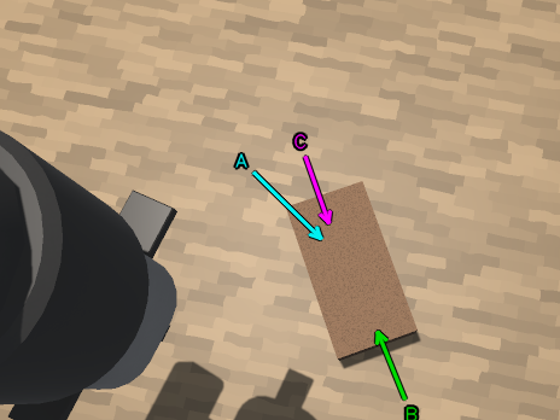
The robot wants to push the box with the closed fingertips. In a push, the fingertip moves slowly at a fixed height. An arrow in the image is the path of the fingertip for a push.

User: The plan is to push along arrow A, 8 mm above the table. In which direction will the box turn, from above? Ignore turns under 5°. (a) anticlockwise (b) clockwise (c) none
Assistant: c
